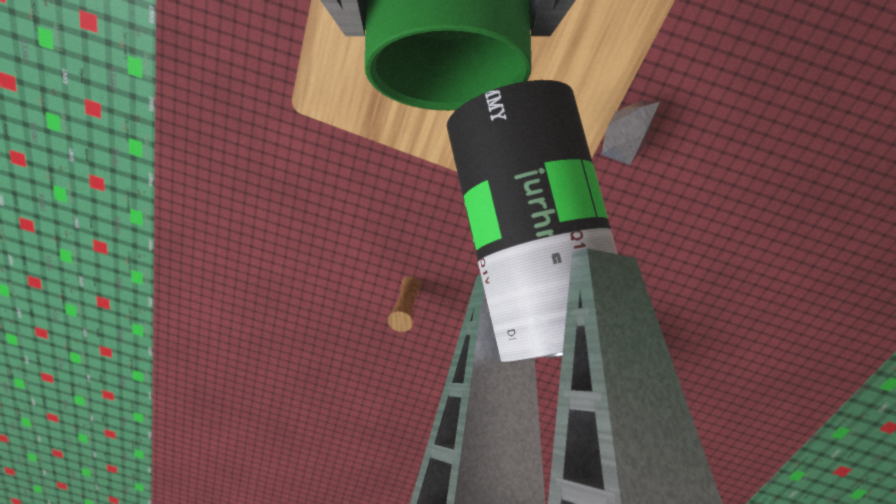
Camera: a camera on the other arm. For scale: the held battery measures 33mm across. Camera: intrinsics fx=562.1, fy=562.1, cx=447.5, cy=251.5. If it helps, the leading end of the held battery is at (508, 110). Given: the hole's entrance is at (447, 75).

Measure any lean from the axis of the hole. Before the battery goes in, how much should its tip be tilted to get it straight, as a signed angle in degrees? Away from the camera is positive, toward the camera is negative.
+3°

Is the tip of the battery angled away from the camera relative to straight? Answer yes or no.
no

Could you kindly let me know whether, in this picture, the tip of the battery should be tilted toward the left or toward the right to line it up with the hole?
The tip should be tilted toward the right.

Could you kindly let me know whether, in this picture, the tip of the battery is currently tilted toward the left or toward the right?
The tip is tilted toward the left.

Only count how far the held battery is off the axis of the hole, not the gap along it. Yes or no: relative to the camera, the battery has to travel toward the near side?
Yes

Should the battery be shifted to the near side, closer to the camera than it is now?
Yes

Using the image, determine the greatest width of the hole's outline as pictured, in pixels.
145

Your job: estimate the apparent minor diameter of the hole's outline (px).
73

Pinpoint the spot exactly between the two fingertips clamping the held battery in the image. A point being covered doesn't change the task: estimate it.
(547, 267)

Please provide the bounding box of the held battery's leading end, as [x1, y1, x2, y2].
[446, 78, 572, 137]

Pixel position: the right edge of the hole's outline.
(520, 73)

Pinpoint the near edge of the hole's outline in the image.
(443, 34)

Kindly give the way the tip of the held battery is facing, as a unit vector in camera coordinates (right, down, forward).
[-0.22, -0.96, 0.15]

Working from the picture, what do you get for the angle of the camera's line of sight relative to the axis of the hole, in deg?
62

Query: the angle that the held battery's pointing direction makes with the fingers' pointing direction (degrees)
16

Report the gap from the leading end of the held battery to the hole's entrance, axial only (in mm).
4

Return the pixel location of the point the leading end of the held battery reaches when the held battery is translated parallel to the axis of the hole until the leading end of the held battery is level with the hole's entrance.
(508, 98)

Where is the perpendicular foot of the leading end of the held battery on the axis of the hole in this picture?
(447, 89)

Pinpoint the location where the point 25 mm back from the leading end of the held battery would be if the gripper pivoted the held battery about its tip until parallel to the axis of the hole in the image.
(511, 205)

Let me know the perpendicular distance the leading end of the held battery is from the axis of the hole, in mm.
20
